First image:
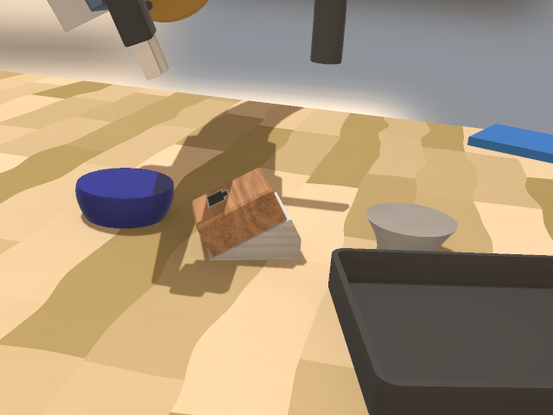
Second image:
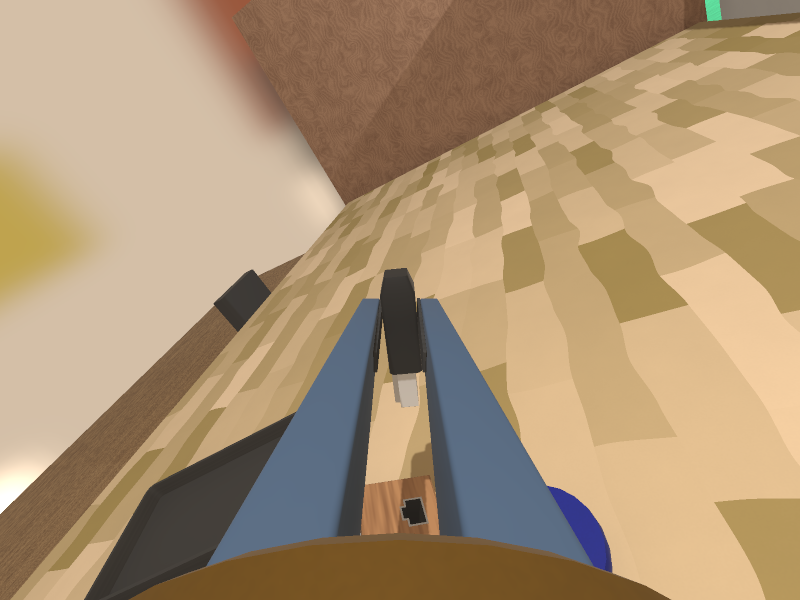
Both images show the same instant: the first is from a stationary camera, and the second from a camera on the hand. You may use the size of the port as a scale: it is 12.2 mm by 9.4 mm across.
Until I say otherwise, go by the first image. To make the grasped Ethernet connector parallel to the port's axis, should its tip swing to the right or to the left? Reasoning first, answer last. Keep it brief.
Tip at (156, 74)
20 mm back along its center line: (136, 27)
If it were straight, that would be at (131, 28)
The difference has a component of 4.6 px to the right
At about 2.51 px/mm, that's 4.6 / 2.51 = 1.8 mm
Its tail end leans asin(1.8 / 20) = 5° that way, so its tip points to the left
Answer: right

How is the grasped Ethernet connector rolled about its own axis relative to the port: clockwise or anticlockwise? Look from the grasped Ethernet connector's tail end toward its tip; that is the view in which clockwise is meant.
clockwise

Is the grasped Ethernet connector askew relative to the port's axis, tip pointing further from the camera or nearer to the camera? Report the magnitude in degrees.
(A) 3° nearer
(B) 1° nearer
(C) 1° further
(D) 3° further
D

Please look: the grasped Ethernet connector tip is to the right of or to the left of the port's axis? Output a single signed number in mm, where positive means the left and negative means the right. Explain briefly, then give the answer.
Tip at (156, 74), port at (215, 198)
Gap along the axis ≈ 60.8 mm
Pushed straight in, it lands at (221, 195)
Its miss has a component of 6.8 px to the right
Scale that way ≈ 2.22 px/mm
Offset = 6.8 / 2.22 = 3.1 mm
Answer: -3.1
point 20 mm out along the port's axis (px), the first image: (195, 160)
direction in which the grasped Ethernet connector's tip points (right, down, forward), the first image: [0.31, 0.84, 0.45]
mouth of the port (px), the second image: (415, 511)
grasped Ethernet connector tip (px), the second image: (409, 398)
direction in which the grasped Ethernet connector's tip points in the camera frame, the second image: [0.10, 0.93, 0.34]
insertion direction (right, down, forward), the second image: [0.00, 0.93, 0.38]
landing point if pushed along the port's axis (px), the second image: (408, 511)

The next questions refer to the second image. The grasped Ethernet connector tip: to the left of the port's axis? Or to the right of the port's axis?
left
